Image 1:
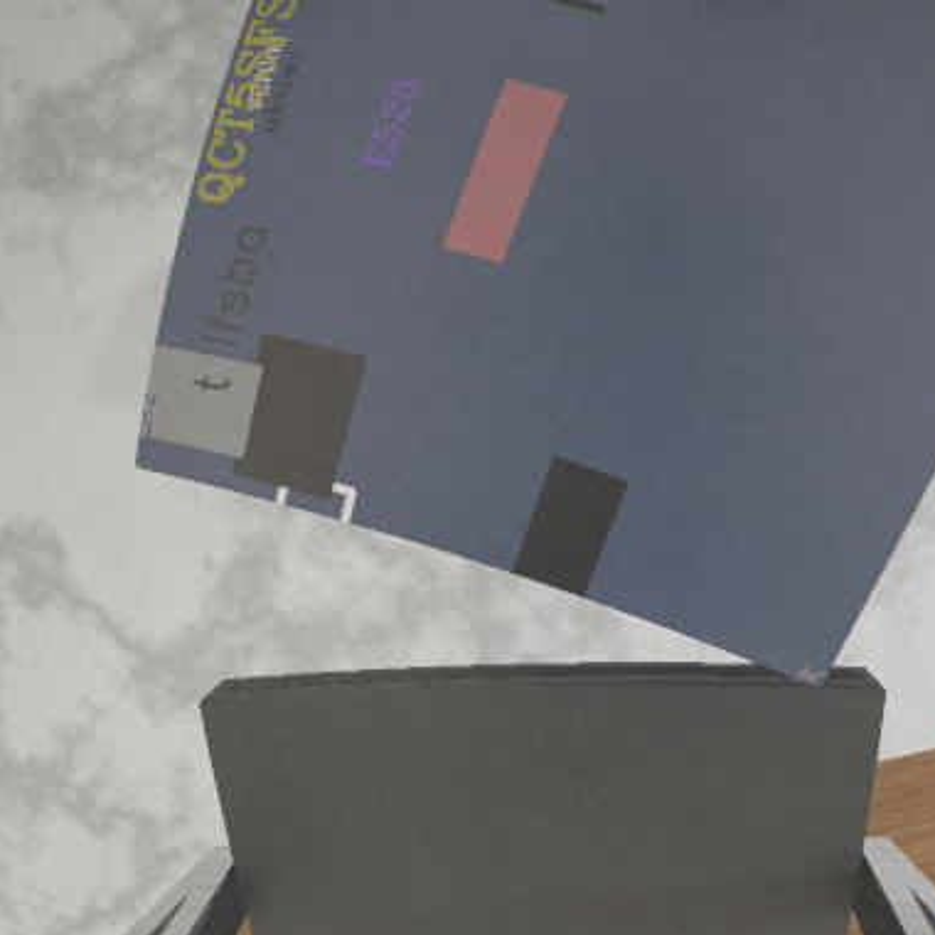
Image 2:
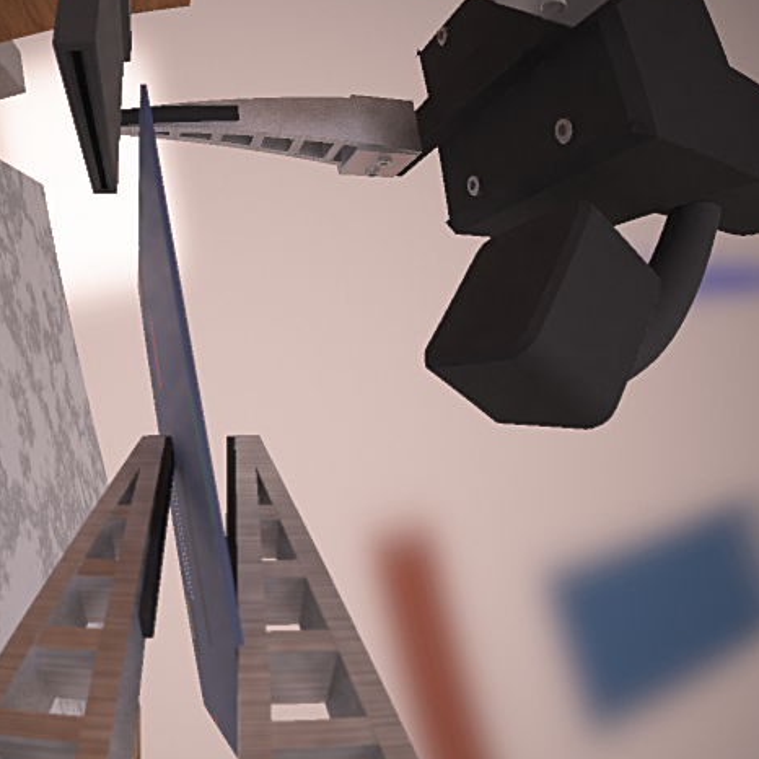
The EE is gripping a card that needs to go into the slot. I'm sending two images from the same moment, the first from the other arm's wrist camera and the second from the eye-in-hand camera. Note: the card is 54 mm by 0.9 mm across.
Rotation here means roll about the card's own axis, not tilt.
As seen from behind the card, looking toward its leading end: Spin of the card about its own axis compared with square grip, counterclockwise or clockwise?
clockwise
